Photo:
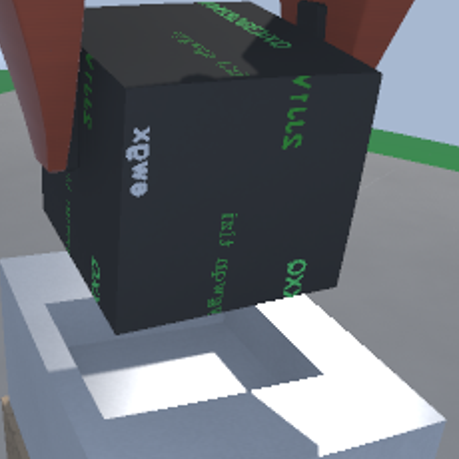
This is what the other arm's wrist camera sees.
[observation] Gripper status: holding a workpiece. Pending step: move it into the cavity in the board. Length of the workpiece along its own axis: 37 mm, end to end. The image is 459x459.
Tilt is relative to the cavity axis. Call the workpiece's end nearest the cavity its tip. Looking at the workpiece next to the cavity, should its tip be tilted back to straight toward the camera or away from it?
Its tip should be tilted back toward the camera.
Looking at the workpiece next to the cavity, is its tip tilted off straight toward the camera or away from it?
Its tip is tilted off away from the camera.
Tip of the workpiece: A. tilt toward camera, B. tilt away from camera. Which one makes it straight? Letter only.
A
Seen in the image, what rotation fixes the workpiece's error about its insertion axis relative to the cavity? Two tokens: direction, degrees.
clockwise 2.7
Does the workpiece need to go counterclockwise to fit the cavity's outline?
No
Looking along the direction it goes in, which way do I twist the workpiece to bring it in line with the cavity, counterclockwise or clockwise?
Twist it 2.7° clockwise.
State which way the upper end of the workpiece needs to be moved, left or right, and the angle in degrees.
Left, 2.0 degrees
